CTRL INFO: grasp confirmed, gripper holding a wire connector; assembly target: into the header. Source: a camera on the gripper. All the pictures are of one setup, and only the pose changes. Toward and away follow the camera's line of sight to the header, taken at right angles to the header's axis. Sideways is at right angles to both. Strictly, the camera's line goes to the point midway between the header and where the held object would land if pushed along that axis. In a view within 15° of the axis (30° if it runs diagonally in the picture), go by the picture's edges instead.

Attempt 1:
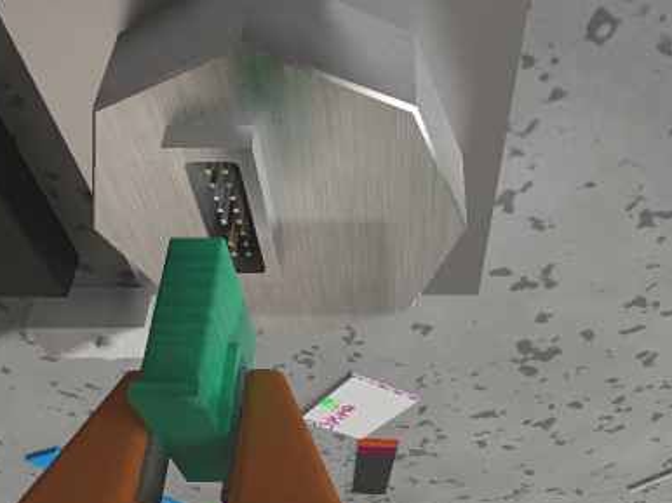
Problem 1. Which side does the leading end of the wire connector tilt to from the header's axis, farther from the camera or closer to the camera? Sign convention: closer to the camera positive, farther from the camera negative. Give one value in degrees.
0.0
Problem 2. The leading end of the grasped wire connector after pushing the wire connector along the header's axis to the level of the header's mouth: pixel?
[228, 223]

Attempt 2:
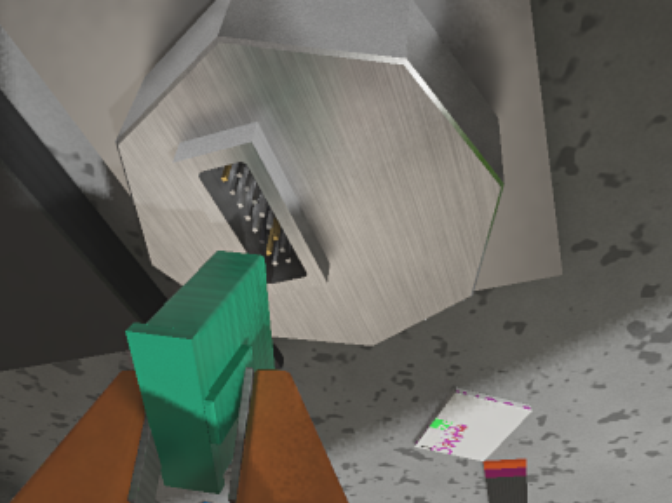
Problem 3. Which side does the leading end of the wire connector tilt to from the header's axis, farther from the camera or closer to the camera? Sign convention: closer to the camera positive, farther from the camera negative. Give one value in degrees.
-15.2
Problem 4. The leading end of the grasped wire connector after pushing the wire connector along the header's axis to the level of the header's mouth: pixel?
[261, 258]

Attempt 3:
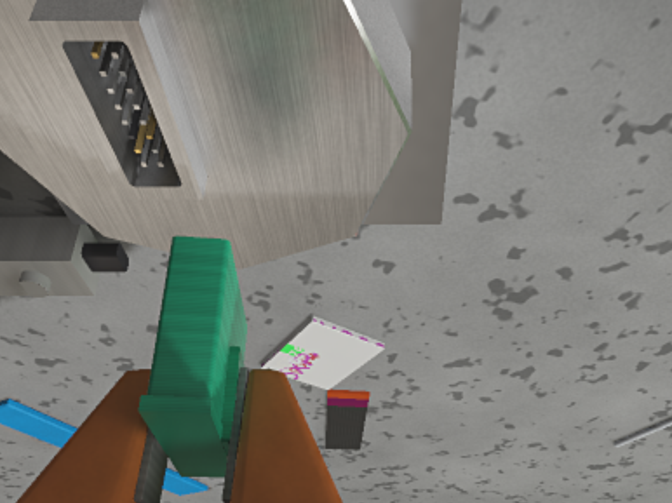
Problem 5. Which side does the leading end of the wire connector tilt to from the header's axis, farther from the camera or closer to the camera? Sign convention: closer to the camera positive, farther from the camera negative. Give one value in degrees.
2.3
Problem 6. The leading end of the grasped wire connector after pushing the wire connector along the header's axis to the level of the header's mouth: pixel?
[226, 203]
